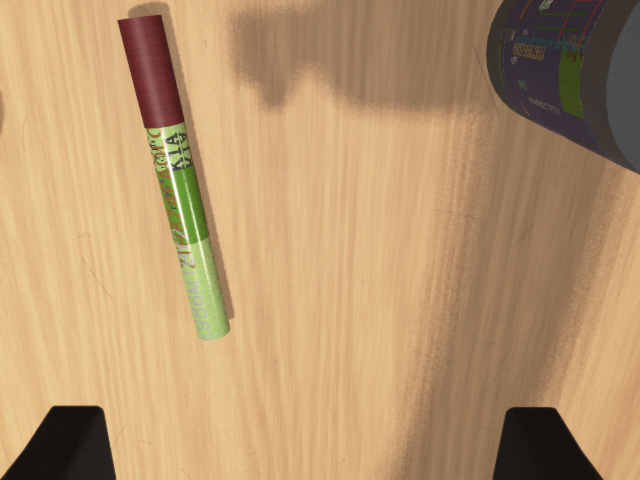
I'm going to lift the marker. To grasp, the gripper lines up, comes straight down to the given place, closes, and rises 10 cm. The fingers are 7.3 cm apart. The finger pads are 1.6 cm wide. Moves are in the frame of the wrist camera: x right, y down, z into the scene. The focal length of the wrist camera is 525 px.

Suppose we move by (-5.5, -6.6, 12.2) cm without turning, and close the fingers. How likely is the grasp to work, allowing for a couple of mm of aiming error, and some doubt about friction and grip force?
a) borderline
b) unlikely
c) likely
a

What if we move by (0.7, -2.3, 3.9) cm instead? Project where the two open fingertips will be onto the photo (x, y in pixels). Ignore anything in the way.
(199, 297) and (475, 299)

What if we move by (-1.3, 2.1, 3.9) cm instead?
(121, 465) and (400, 465)
